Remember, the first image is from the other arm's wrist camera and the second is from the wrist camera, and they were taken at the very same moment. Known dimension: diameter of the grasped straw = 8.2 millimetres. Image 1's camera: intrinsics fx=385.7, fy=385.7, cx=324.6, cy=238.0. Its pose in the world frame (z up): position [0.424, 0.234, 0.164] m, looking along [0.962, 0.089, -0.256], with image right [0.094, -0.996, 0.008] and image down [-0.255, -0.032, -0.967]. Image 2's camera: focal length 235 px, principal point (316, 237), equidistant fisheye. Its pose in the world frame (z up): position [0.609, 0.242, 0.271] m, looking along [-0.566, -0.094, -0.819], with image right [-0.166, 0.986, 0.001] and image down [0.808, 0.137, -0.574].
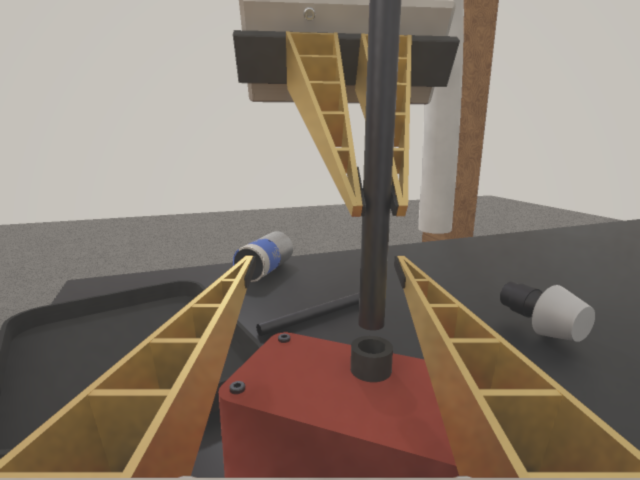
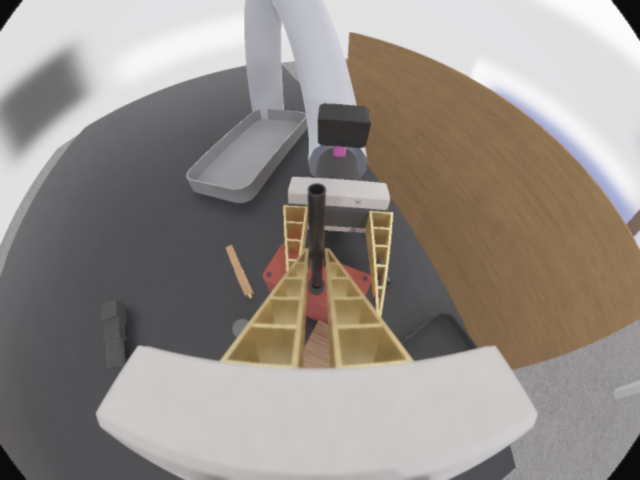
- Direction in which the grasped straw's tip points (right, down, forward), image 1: [-0.01, 0.97, 0.26]
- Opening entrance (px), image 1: (371, 346)
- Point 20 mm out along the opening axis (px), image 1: (374, 287)
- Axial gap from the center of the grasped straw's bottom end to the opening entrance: 7 mm
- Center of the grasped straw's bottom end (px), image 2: (316, 282)
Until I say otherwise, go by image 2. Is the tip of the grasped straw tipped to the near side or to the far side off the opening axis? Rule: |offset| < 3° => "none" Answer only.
none
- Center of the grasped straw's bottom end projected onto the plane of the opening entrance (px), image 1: (370, 343)
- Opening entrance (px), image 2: (316, 283)
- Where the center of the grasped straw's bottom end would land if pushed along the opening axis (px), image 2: (316, 285)
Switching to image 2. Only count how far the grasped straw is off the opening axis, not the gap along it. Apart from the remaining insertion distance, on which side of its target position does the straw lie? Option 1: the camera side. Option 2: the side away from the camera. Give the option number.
1
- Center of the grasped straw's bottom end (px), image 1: (371, 324)
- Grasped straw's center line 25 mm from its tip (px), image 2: (316, 266)
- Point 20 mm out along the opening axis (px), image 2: (316, 272)
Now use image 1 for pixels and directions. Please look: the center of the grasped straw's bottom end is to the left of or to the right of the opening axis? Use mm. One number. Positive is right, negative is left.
-1
